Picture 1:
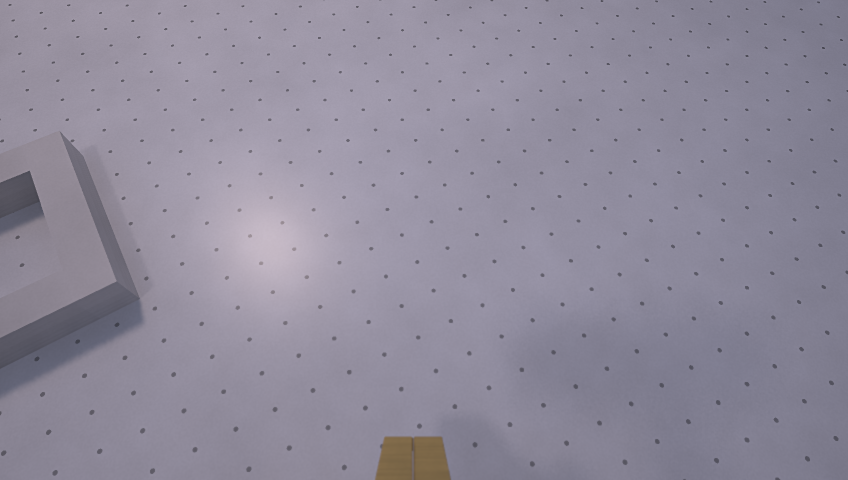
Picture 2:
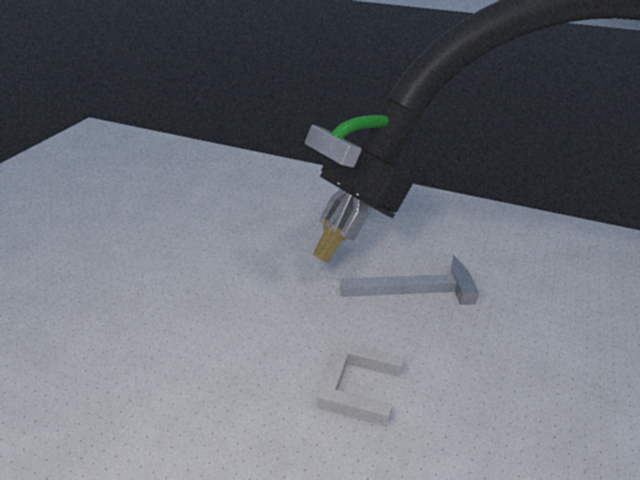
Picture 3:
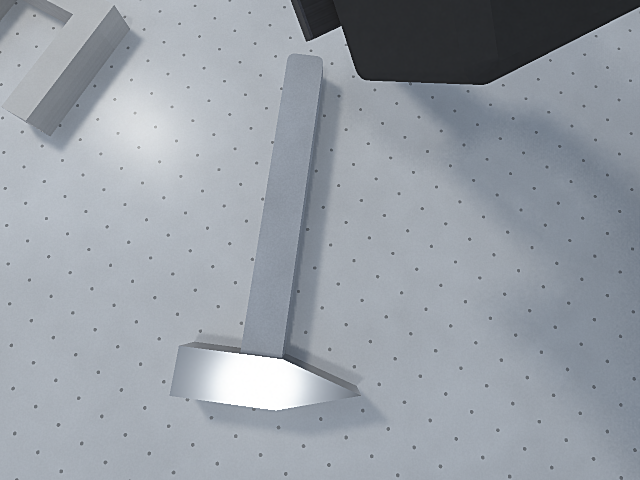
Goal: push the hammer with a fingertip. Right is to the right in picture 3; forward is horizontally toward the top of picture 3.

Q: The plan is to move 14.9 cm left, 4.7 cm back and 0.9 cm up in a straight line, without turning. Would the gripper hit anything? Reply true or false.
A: false
